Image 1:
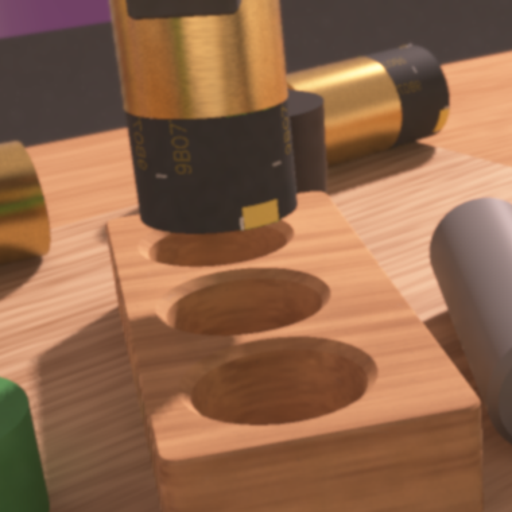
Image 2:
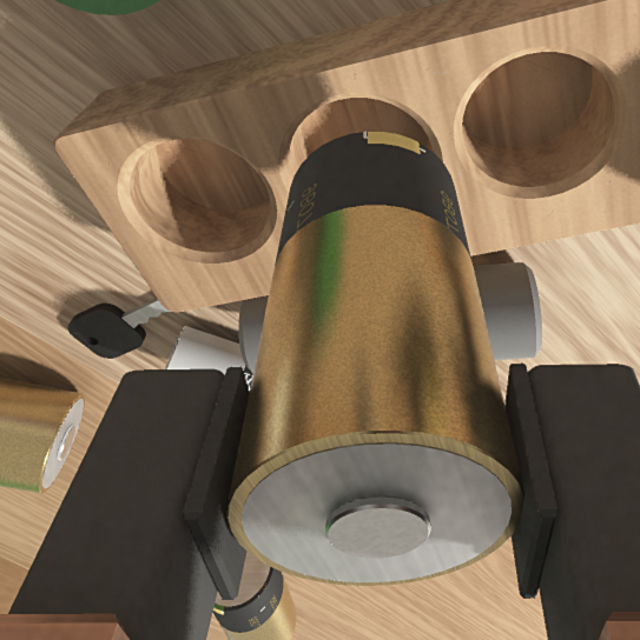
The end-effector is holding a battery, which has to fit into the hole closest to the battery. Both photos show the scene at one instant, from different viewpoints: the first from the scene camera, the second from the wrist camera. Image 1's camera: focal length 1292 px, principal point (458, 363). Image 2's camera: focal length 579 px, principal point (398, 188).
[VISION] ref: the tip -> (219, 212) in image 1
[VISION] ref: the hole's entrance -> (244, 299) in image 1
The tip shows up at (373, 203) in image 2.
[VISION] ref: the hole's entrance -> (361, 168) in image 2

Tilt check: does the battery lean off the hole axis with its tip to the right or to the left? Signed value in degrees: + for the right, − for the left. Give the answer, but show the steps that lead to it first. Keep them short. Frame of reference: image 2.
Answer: Tip at (373, 203)
50 mm back along its center line: (376, 432)
If it were straight, that would be at (356, 433)
The difference has a component of 20.2 px to the right
At about 7.89 px/mm, that's 20.2 / 7.89 = 2.6 mm
Its rear end leans asin(2.6 / 50) = 3° that way, so its tip points to the left
Final answer: -3

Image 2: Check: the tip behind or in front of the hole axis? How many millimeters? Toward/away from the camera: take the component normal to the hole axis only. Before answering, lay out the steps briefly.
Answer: Image 2: tip at (373, 203), hole at (361, 168)
Image 1: tip at (219, 212), hole at (244, 299)
Let g be the gap along the axis, d the offset away from image 2's camera, and s the offset to the right in image 2
s ≈ 3.2 mm
In image 2 it looks 6.8 mm out along the axis: 0.53 g + 0.84 d - 0.02 s = 6.8
In image 1 it looks 18.9 mm out along the axis: 0.92 g - 0.09 d + 0.37 s = 18.9
Solving: g = 18.9 mm, d = -3.7 mm
Final answer: In front, 3.7 mm
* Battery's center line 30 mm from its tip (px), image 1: (203, 69)
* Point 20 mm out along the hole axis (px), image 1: (233, 211)
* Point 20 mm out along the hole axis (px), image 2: (355, 221)
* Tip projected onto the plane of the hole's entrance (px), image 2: (376, 155)
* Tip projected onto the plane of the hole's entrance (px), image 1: (229, 293)

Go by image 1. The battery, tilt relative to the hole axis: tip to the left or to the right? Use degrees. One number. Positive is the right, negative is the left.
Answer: 0
